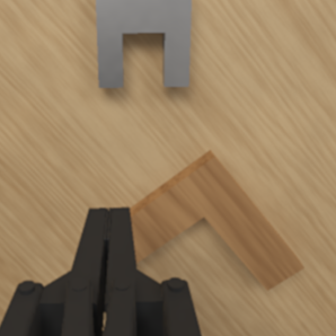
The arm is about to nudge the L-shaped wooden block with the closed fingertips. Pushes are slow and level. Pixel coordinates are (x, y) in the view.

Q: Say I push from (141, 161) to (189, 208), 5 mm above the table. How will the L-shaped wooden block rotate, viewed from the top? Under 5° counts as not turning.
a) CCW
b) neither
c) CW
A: b
